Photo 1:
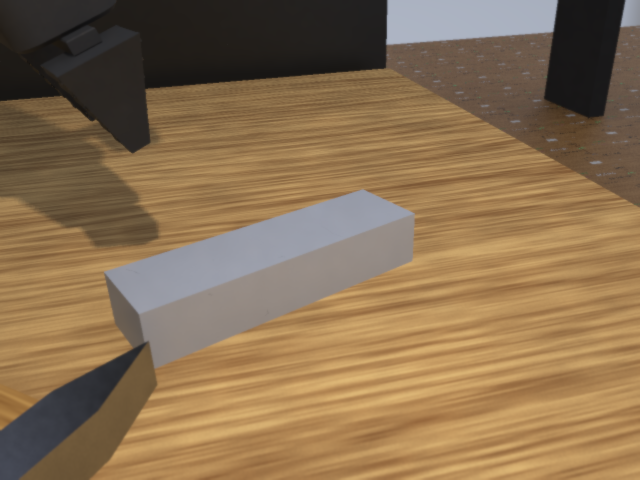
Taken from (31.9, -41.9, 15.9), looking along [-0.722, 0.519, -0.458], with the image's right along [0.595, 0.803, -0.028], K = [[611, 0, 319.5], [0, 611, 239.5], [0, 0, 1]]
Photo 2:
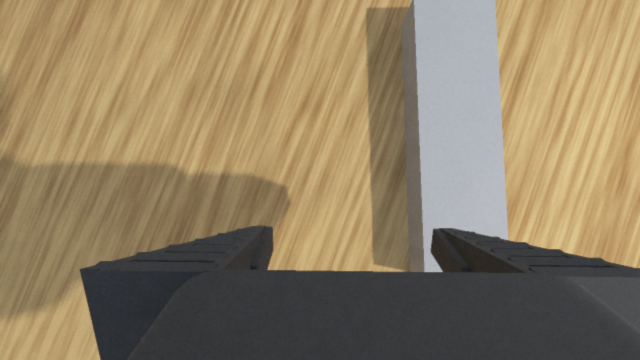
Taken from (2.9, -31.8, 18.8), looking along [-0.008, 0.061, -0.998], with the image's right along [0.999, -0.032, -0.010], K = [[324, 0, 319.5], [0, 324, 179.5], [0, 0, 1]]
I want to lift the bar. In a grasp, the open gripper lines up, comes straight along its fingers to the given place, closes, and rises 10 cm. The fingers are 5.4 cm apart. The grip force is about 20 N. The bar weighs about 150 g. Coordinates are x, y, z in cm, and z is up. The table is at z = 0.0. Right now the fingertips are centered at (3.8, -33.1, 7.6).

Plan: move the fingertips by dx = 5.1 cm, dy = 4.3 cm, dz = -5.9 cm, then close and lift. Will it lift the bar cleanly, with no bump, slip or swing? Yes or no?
No
